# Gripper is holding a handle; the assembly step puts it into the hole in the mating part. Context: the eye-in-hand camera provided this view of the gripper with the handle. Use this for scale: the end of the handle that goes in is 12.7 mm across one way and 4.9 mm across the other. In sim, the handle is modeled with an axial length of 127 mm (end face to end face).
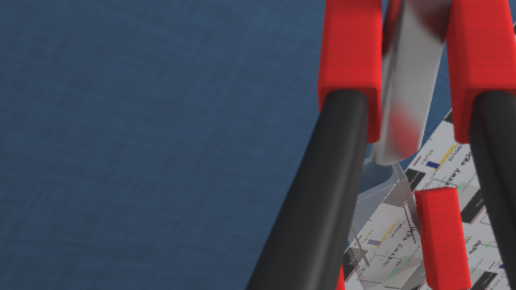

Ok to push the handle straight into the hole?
Not yet. Tilt the handle's rear end 12° to the left and 14° further from the camera, pivoting on its leading end. Move the handle 8.5 mm to the left and 3.7 mm further from the camera. Then guide it straight in.

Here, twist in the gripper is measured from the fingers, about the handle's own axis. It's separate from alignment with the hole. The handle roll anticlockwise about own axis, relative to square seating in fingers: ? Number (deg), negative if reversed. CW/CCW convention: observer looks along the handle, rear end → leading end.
23

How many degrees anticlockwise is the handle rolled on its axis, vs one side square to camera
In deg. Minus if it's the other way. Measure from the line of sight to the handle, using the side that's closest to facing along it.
31

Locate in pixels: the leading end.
[393, 157]

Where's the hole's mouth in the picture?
[363, 178]

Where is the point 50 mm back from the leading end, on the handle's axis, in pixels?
[415, 26]

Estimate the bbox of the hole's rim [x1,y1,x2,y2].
[334, 159, 392, 198]

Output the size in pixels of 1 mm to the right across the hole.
4.0

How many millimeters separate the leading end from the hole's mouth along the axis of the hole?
8.5 mm

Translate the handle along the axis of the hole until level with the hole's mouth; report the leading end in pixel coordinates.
[400, 178]

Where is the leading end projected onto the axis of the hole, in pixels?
[356, 157]
